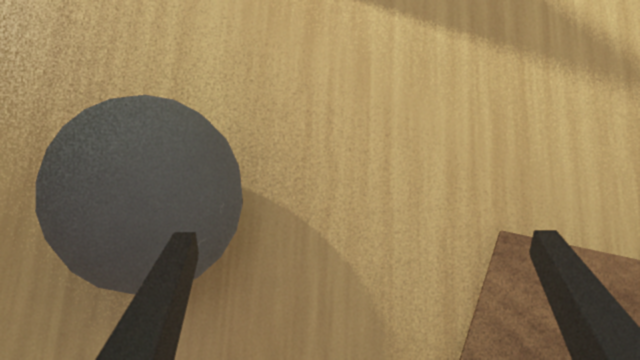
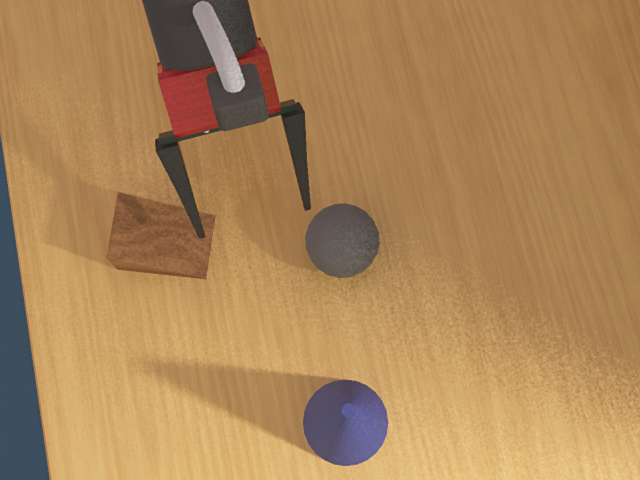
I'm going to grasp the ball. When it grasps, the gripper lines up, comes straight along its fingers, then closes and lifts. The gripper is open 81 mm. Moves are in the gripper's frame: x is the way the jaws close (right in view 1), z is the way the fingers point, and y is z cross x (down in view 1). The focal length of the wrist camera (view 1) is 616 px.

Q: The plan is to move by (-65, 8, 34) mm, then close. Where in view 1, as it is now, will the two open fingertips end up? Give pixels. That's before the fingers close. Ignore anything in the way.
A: (0, 194) and (273, 193)

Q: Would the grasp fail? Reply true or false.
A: false
